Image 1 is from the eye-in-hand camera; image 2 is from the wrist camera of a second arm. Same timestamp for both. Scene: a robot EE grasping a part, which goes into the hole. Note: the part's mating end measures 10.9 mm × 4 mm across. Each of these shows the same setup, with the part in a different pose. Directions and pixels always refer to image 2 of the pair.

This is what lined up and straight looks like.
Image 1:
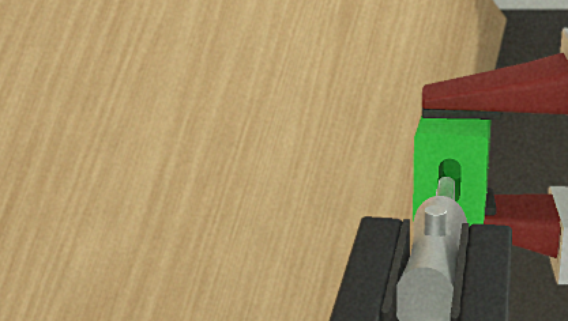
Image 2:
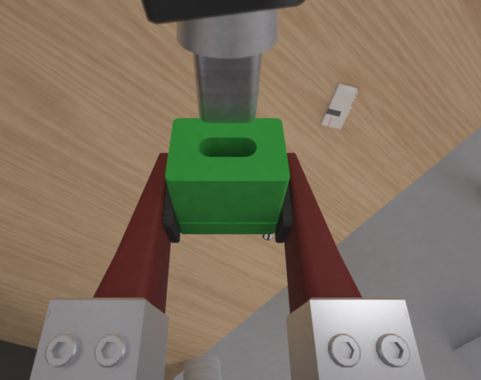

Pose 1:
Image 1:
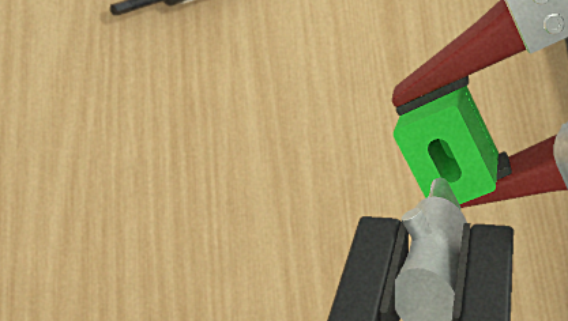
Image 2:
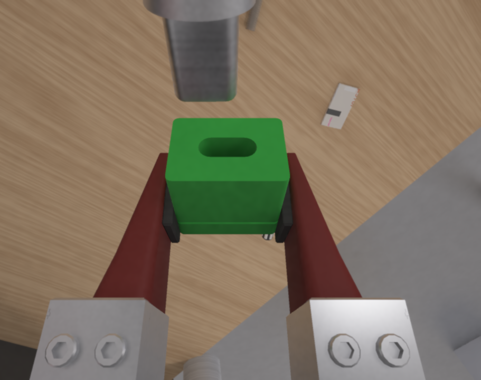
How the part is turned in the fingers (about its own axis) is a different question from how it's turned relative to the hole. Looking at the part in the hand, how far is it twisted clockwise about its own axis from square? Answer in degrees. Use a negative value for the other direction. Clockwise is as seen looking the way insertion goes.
-28

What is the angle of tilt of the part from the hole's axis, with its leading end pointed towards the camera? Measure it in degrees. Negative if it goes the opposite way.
0

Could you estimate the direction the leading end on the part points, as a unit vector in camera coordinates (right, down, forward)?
[0.00, 0.57, 0.82]

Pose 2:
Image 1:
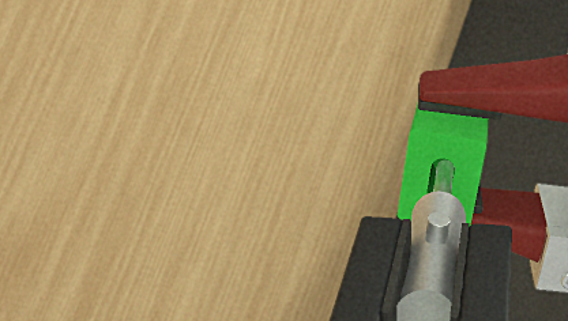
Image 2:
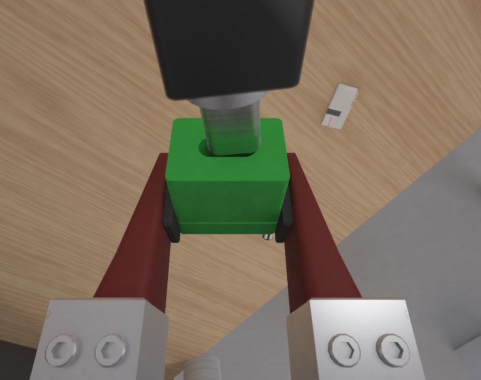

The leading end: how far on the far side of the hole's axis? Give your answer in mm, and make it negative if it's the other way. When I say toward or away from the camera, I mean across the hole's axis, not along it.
-1

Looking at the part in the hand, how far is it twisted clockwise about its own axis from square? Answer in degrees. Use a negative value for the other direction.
+6

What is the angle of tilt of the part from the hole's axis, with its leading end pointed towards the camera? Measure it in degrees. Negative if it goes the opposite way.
-1

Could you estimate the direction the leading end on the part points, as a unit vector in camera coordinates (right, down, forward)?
[0.10, 0.55, 0.83]

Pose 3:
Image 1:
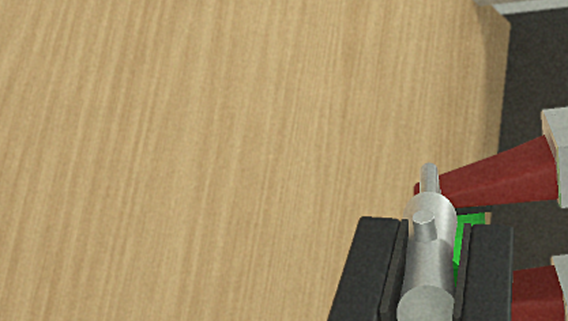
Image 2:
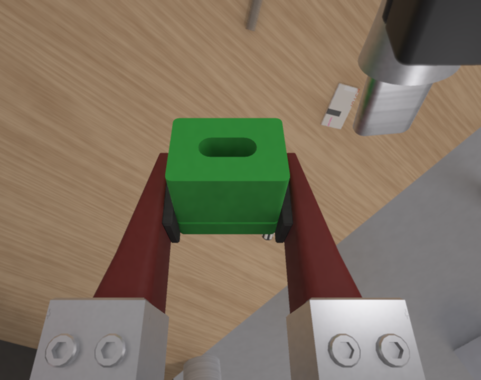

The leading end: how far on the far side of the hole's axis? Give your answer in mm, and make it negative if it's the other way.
+11

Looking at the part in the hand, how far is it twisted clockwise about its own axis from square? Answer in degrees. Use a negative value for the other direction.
-7

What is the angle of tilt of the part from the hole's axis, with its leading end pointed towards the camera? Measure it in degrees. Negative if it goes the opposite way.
-6

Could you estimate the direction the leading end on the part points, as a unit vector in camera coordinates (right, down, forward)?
[0.13, 0.51, 0.85]
